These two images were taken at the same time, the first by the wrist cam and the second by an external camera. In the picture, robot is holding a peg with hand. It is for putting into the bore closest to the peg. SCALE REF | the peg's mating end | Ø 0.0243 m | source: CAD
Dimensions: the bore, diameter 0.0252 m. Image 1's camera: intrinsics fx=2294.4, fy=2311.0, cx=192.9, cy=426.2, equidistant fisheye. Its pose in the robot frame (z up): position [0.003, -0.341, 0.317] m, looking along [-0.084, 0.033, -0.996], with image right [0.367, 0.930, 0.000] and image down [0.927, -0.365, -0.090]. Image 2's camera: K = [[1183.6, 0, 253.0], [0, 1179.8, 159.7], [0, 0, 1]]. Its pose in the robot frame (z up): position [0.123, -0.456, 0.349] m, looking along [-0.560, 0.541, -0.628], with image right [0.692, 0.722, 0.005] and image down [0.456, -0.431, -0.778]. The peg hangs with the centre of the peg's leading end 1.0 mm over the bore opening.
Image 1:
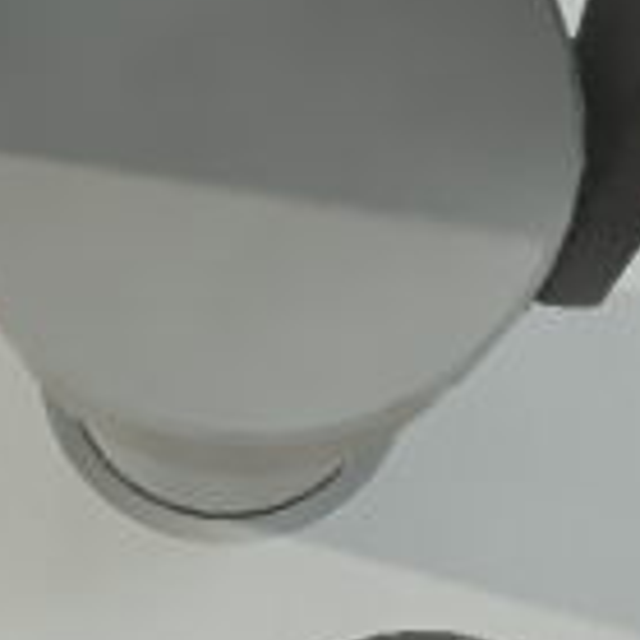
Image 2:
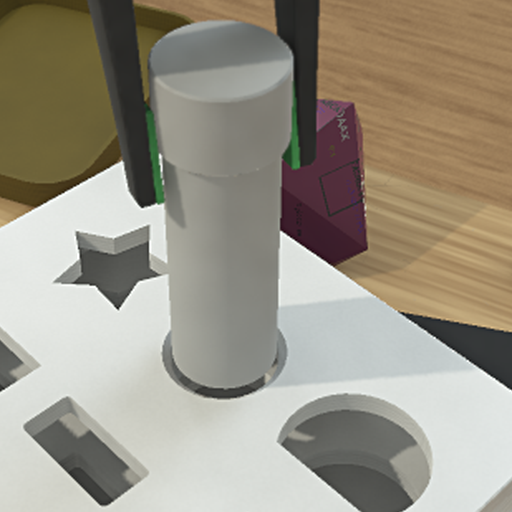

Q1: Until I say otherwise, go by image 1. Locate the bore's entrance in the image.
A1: (226,354)
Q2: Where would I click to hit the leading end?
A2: (226,353)
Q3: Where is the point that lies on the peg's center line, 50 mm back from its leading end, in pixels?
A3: (240,240)
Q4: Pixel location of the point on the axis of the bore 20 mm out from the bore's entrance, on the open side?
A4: (230,318)
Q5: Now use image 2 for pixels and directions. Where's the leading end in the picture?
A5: (224,348)
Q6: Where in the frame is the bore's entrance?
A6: (224,350)
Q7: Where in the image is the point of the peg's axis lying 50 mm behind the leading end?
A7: (222,183)
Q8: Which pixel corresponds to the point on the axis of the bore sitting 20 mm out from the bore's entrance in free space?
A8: (223,290)
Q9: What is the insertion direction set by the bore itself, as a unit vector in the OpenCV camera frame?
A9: [-0.01, 0.78, 0.63]
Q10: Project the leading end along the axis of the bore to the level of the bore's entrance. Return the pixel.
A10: (224,351)
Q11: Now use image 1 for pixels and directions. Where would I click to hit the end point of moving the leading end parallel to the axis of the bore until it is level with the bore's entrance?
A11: (226,354)
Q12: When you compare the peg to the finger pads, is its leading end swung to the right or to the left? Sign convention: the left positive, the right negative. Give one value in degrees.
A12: 0
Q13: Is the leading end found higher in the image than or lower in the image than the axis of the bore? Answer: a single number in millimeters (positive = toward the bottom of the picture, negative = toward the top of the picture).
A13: 0
